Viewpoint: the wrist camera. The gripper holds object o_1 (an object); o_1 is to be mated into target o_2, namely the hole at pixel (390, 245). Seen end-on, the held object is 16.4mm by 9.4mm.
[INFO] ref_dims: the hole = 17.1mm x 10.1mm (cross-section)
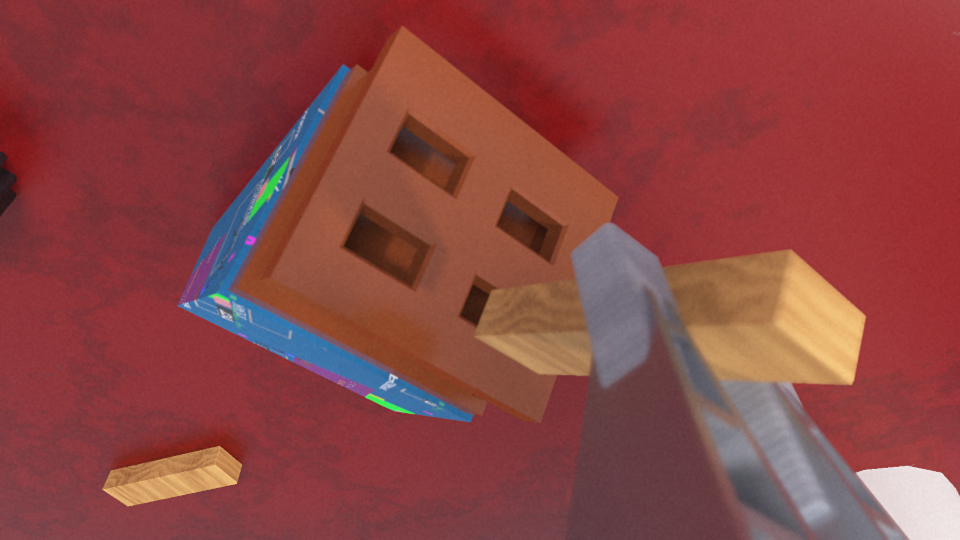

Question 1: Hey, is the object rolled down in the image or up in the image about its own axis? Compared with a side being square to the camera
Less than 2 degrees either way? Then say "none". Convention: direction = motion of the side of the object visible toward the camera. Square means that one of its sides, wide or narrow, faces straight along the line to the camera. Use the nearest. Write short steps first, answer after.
Across its tip, its midline runs from [506, 353] to [521, 312]
Square to the camera, that would run from [515, 355] to [513, 310]
So it's rolled about 28° up in the image
=> up

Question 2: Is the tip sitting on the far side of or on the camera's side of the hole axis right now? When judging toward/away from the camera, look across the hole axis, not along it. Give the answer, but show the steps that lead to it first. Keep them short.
Tip at [514, 332], hole at [390, 245]
Gap along the axis ≈ 21.8 mm
Pushed straight in, it lands at [454, 335]
Its miss has a component of 49.0 px away from the camera
Scale that way ≈ 4.18 px/mm
Offset = 49.0 / 4.18 = 11.7 mm
=> far side
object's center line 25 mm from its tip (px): [607, 328]
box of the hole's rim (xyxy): [344, 202, 432, 286]
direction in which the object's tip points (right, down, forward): [-0.55, 0.10, 0.83]
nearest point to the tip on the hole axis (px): [444, 229]
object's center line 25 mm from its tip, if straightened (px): [607, 328]
